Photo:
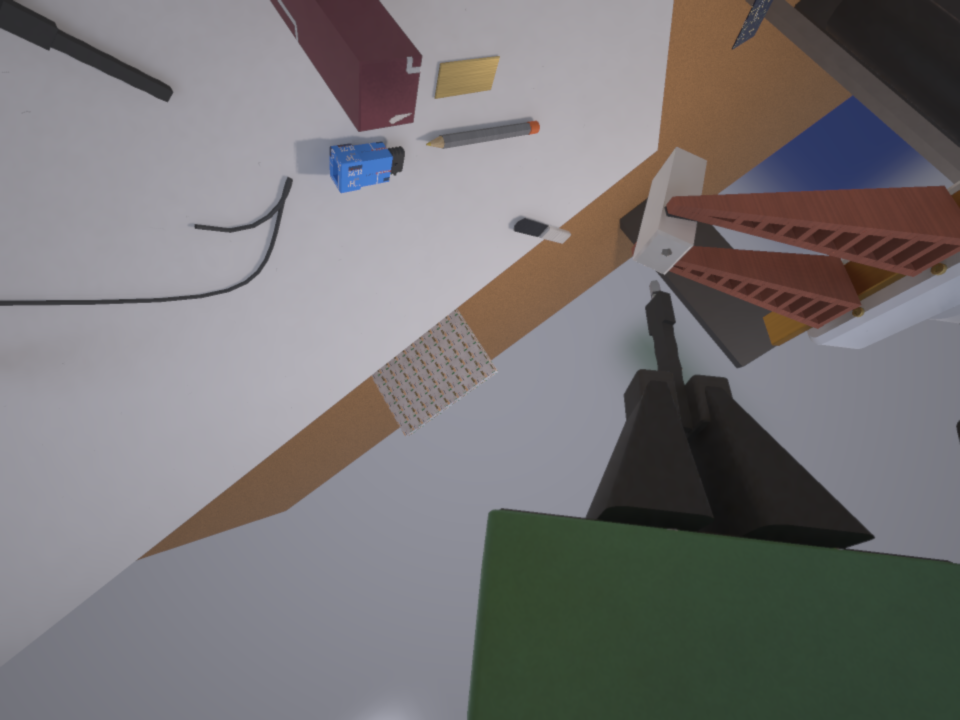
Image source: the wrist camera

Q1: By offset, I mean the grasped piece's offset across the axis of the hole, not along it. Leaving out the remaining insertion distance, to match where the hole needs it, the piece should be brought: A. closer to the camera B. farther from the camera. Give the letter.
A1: A

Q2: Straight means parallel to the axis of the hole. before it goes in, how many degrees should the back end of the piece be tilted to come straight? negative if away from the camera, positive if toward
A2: -2°

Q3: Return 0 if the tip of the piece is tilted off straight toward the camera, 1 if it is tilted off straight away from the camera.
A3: 1

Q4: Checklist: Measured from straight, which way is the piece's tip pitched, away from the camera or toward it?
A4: The tip is pitched 2° away from the camera.

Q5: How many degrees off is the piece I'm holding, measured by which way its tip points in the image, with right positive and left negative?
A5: -15°

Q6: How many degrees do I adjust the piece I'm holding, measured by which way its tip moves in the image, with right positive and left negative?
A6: 15°

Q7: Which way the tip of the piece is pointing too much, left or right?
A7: It points too much to the left.

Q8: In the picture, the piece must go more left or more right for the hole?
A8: More right
